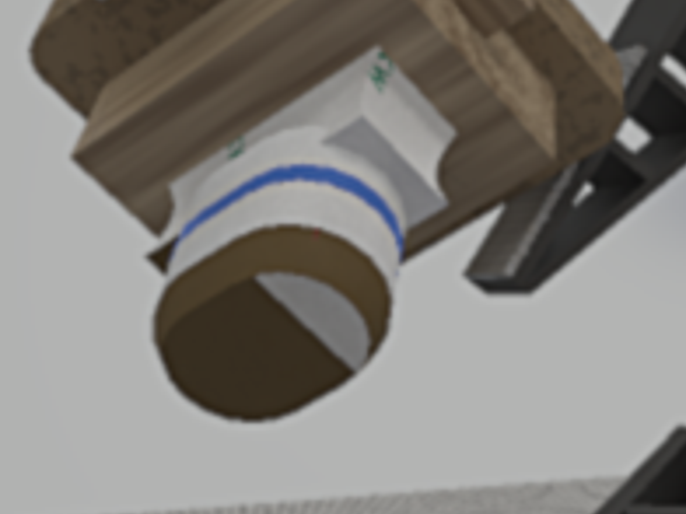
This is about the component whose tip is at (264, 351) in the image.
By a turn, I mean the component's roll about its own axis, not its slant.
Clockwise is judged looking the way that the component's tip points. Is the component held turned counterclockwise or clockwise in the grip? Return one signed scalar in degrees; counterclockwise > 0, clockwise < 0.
10

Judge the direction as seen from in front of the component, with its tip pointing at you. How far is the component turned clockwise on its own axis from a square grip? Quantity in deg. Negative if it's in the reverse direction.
10
